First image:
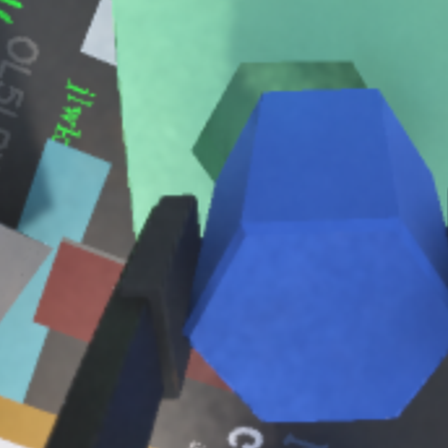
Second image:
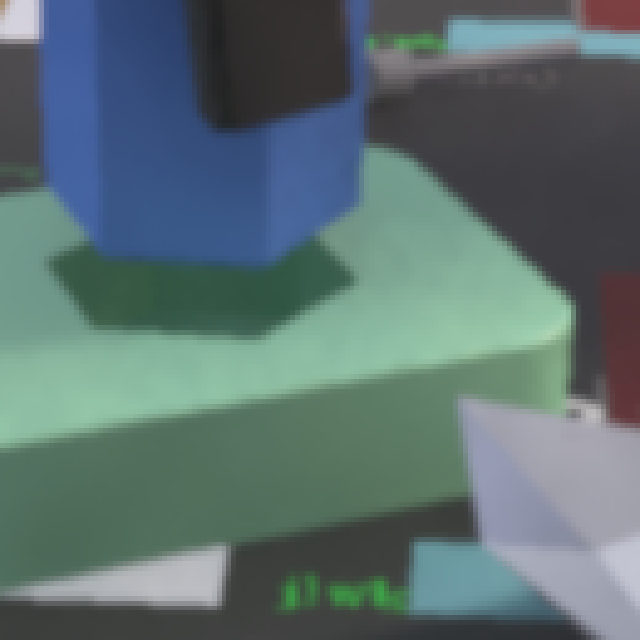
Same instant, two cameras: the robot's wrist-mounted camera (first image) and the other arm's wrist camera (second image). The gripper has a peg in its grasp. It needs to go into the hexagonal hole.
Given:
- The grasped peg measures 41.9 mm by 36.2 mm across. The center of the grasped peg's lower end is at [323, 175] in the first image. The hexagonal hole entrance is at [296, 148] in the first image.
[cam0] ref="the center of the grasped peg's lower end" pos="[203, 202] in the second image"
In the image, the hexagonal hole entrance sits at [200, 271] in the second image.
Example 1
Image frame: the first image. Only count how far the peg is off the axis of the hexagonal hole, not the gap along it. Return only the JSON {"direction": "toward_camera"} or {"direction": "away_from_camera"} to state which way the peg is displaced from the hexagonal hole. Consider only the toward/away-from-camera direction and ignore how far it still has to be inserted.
{"direction": "away_from_camera"}
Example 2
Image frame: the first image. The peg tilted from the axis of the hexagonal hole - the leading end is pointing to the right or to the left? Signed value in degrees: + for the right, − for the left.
3.2
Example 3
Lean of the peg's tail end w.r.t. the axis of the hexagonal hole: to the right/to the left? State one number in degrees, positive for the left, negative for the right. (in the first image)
3.2
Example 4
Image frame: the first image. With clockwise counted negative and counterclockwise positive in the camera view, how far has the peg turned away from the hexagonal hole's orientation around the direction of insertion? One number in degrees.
+2.6°
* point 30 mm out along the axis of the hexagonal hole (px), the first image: [302, 225]
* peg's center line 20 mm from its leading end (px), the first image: [324, 228]
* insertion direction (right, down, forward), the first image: [-0.08, -0.52, 0.85]
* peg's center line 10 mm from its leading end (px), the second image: [203, 133]
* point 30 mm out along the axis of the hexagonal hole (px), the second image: [196, 55]
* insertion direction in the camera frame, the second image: [0.00, 0.87, 0.50]
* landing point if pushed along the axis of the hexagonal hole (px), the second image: [204, 253]
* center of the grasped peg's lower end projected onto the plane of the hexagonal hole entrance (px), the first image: [321, 158]
